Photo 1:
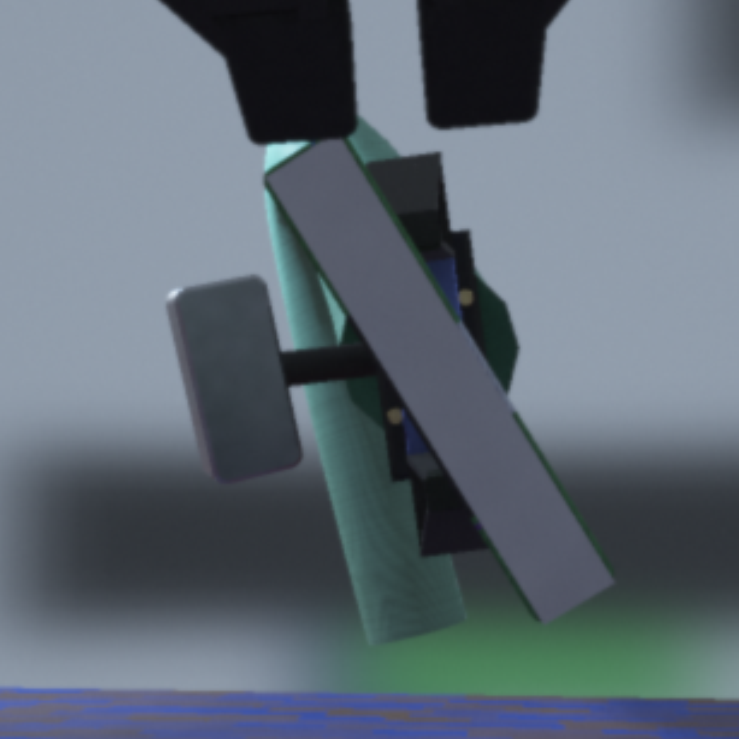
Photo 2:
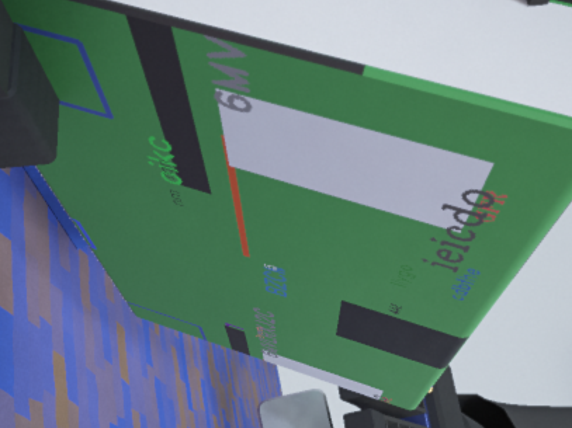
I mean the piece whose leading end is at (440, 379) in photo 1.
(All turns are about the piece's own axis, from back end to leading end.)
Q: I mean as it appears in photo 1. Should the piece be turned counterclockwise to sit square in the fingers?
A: No
